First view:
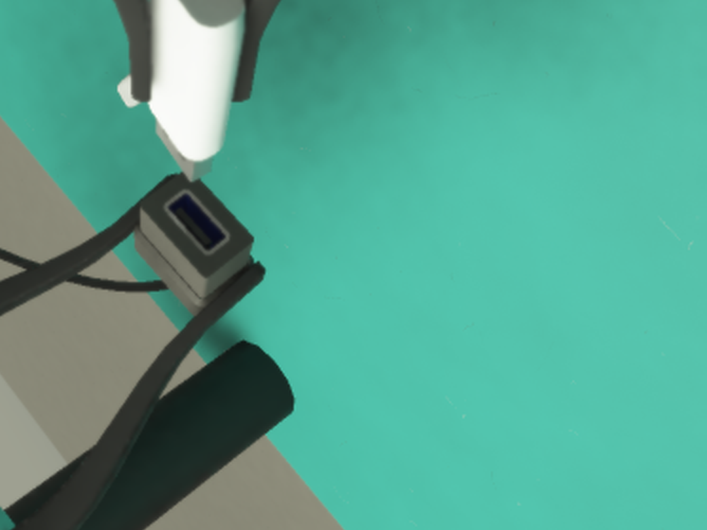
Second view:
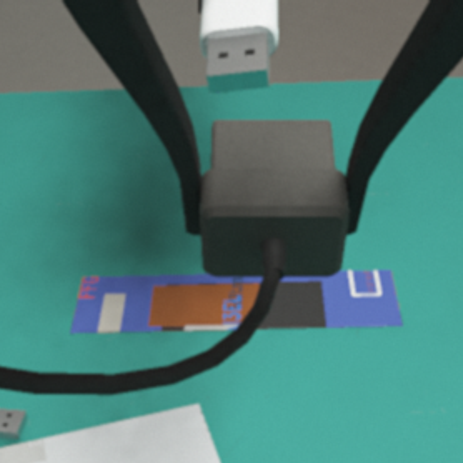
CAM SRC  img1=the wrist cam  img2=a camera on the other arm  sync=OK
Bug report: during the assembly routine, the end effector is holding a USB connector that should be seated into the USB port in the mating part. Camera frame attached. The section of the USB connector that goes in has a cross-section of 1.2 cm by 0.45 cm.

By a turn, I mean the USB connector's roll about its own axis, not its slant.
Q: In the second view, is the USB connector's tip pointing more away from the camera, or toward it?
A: Toward

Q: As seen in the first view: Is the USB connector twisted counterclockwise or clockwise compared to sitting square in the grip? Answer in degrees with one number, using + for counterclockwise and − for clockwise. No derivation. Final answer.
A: 32

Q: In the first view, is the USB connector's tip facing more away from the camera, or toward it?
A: Away
